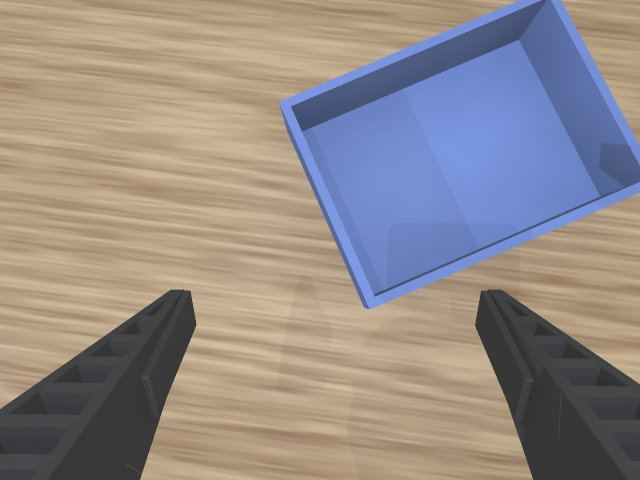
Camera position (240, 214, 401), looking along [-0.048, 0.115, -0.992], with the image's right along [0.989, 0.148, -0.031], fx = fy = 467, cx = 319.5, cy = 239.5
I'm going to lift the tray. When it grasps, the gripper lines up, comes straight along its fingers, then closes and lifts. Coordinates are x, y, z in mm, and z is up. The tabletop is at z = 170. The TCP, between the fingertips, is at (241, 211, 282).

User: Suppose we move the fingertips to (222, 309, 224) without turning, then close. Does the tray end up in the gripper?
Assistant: No.
